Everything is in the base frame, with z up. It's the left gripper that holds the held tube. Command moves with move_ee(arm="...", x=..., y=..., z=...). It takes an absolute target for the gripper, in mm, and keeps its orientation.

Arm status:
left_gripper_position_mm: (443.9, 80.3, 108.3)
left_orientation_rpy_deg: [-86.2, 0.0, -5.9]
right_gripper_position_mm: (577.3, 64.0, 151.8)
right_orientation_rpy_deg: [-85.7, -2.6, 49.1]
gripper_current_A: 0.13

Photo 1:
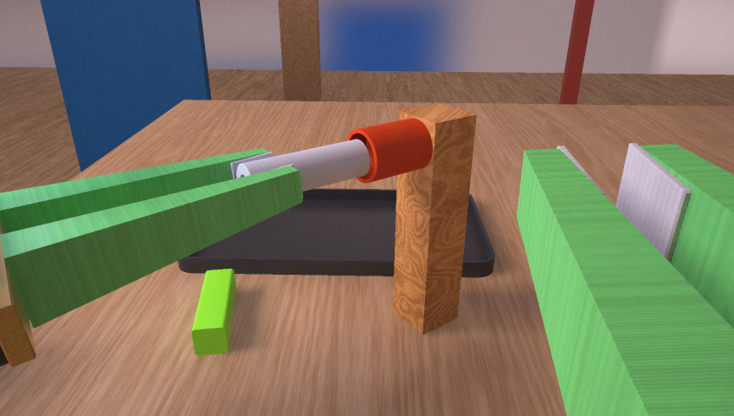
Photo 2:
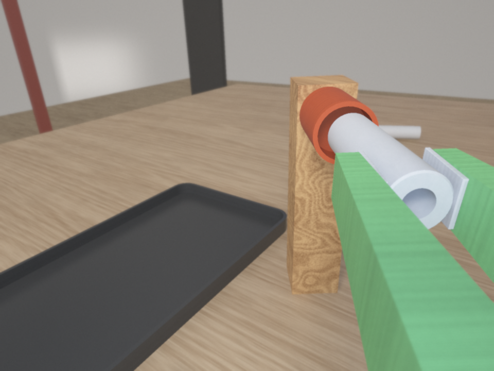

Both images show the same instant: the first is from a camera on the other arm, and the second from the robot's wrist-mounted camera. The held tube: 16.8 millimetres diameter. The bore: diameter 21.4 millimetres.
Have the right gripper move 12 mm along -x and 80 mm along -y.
move_ee(arm="right", x=565.3, y=-16.0, z=151.8)
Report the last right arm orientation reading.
[-85.7, -2.6, 49.1]
